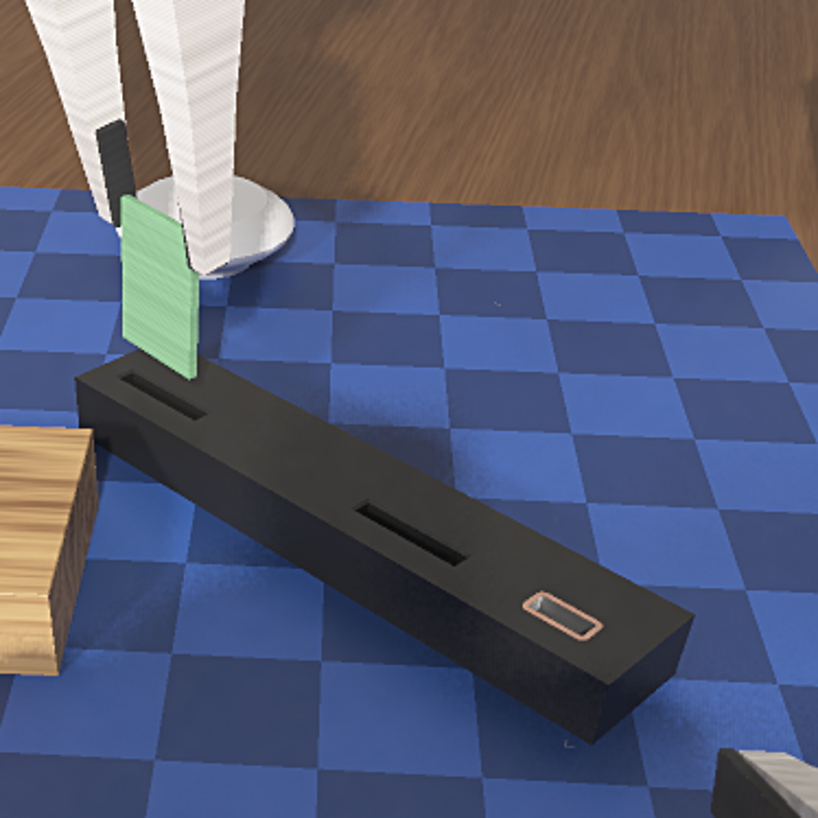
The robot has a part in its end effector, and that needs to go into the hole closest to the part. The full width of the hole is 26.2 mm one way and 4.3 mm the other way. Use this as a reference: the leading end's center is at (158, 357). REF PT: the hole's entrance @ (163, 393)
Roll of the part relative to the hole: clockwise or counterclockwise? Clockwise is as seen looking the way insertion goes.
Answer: Clockwise

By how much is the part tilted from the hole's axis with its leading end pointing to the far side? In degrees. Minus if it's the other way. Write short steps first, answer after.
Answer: Leading end at (158, 357)
30 mm back along its center line: (159, 223)
If it were straight, that would be at (153, 224)
The difference has a component of 0.6 px to the far side
At about 2.02 px/mm, that's 0.6 / 2.02 = 0.3 mm
Its top leans asin(0.3 / 30) = 1° that way, so its leading end points to the near side
So: -1

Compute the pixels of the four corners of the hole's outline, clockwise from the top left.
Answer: (119, 376), (132, 370), (209, 412), (195, 419)

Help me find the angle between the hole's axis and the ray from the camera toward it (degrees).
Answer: 60

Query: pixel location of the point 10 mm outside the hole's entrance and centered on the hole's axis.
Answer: (161, 353)

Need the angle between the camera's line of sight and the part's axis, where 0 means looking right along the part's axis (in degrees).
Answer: 62

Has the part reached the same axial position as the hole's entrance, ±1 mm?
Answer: No

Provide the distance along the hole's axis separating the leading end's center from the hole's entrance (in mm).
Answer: 10.1

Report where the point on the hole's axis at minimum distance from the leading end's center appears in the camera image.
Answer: (161, 353)
